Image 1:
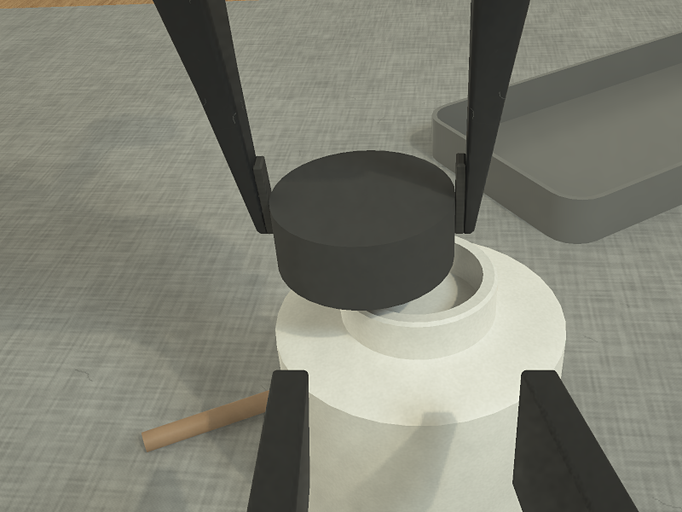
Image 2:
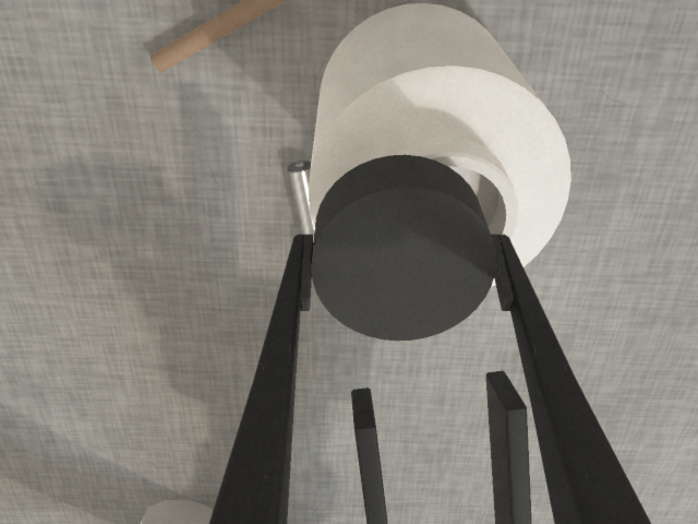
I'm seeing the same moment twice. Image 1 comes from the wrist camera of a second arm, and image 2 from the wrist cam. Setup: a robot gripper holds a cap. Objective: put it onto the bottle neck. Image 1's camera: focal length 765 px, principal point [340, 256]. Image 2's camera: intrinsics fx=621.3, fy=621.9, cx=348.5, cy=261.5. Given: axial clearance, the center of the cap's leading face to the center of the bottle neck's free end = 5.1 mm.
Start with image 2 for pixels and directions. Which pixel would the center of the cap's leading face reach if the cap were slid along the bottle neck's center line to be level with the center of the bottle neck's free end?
[397, 222]
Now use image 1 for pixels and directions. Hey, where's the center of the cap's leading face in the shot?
[365, 255]
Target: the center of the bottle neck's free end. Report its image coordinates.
[417, 272]
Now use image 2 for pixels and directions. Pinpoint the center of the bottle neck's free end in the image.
[444, 222]
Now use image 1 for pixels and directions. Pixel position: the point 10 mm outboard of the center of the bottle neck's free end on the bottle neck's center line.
[416, 238]
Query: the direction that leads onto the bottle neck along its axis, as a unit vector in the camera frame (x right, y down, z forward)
[0.07, 0.81, 0.58]
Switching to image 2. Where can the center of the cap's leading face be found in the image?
[398, 232]
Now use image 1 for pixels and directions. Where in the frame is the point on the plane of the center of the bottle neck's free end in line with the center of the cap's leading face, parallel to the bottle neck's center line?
[366, 272]
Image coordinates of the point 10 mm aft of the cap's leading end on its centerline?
[363, 220]
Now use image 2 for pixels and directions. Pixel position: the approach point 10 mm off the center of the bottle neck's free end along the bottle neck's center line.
[449, 242]
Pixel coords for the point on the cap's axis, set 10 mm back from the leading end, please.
[401, 253]
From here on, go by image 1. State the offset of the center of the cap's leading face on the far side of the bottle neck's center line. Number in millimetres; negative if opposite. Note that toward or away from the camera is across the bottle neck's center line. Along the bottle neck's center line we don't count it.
1.0
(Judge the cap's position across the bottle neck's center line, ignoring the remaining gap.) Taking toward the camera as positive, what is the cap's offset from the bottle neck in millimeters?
-1.0 mm
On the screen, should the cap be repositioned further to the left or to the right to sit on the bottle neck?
It should be repositioned further to the right.
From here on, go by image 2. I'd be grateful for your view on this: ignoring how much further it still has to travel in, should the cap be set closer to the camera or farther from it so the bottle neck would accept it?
farther
